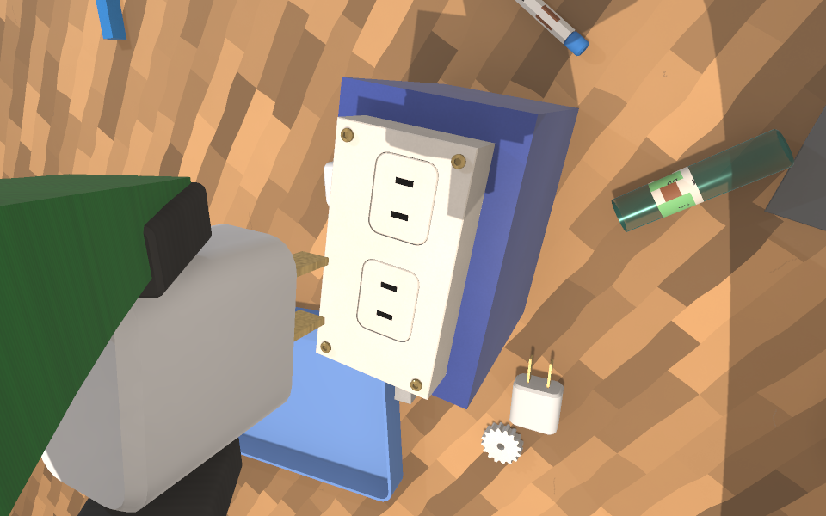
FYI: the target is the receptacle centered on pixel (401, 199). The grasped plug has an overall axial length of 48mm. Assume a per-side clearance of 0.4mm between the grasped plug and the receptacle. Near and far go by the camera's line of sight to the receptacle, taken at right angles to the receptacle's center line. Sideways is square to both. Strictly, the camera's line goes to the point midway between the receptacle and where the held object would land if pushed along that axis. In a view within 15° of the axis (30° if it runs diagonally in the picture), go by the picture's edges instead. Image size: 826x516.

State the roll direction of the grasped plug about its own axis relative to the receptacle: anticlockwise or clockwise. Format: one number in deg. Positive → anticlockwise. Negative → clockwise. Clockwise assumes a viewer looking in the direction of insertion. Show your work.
Across its tip, its midline runs from (312, 319) to (316, 253)
Matched to the receptacle, that would run from (310, 318) to (319, 254)
So it's rolled about 5° anticlockwise
So: 5
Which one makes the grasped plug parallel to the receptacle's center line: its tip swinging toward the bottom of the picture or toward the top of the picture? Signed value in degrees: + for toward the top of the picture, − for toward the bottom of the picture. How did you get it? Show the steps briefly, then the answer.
Tip at (314, 287)
30 mm back along its center line: (196, 340)
If it were straight, that would be at (196, 354)
The difference has a component of 12.7 px toward the top of the picture
At about 6.7 px/mm, that's 12.7 / 6.7 = 1.9 mm
Its back end leans asin(1.9 / 30) = 4° that way, so its tip points toward the bottom of the picture
So: 4
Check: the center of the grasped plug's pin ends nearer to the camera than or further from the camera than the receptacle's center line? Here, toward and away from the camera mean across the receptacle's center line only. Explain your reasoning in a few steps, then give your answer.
Tip at (314, 287), receptacle at (401, 199)
Gap along the axis ≈ 81.4 mm
Pushed straight in, it lands at (453, 209)
Its miss has a component of 42.8 px nearer to the camera
Scale that way ≈ 2.55 px/mm
Offset = 42.8 / 2.55 = 16.8 mm
So: nearer
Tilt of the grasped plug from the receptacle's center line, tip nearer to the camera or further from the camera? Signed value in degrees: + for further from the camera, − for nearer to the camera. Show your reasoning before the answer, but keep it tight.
Tip at (314, 287)
30 mm back along its center line: (196, 340)
If it were straight, that would be at (196, 354)
The difference has a component of 5.8 px nearer to the camera
At about 4.22 px/mm, that's 5.8 / 4.22 = 1.4 mm
Its back end leans asin(1.4 / 30) = 3° that way, so its tip points further from the camera
So: 3
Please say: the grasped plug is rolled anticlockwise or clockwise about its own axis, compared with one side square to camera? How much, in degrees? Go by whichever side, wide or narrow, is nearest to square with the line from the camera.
clockwise, 33 degrees
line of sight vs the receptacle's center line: 28 degrees
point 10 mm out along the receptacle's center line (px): (389, 204)
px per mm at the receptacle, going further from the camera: 2.4
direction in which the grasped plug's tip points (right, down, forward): [0.41, -0.21, 0.89]
